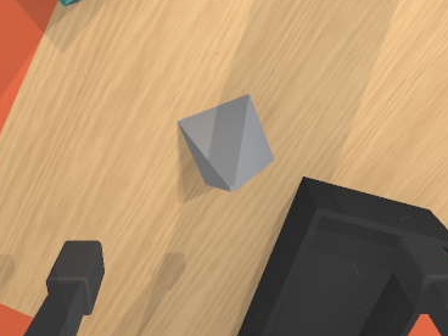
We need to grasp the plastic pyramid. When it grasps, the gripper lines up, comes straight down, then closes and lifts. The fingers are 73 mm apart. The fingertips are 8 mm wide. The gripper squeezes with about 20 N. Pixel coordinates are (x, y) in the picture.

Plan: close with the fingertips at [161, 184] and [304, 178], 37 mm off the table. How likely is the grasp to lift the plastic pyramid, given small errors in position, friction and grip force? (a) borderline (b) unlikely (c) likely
a
